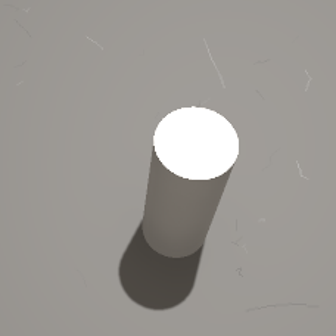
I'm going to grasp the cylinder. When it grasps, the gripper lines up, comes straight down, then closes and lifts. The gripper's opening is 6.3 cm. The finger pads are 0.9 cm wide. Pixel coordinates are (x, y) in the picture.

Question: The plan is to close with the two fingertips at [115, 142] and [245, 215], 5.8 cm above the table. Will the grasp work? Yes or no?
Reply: Yes
